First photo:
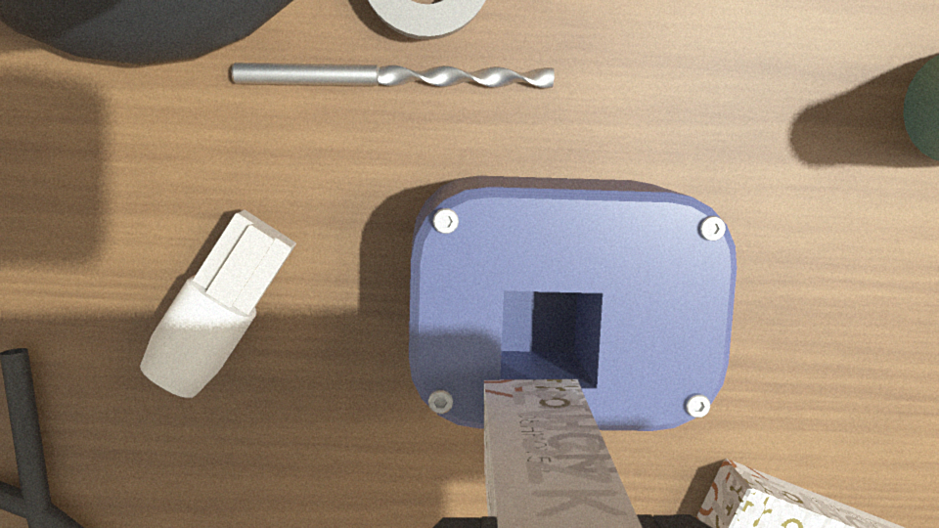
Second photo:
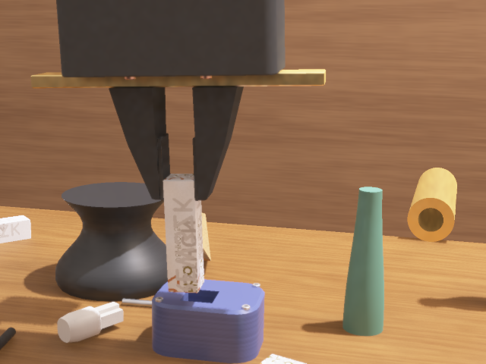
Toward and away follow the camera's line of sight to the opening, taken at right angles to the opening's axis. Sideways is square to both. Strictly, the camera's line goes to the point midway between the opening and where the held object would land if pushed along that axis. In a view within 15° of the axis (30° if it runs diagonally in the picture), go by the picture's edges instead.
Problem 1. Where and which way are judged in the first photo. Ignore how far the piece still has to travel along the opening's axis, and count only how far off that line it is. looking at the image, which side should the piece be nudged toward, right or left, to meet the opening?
right

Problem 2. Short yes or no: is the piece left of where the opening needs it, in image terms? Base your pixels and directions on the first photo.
Yes

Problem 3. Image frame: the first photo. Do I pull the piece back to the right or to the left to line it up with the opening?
right

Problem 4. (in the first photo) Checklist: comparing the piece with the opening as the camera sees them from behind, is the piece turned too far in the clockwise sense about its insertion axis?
No

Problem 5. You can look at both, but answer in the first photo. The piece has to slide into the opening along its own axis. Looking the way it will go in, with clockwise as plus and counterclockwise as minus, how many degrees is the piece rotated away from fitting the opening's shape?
-2.4°

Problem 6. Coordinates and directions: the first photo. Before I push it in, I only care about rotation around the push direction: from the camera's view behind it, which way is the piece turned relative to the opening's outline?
Counterclockwise

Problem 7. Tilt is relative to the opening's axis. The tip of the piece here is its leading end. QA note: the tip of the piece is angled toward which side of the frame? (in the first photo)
Right

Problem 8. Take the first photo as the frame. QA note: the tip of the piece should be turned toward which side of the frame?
Left

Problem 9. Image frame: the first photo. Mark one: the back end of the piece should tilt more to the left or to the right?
right

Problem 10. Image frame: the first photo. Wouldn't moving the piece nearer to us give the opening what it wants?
Yes
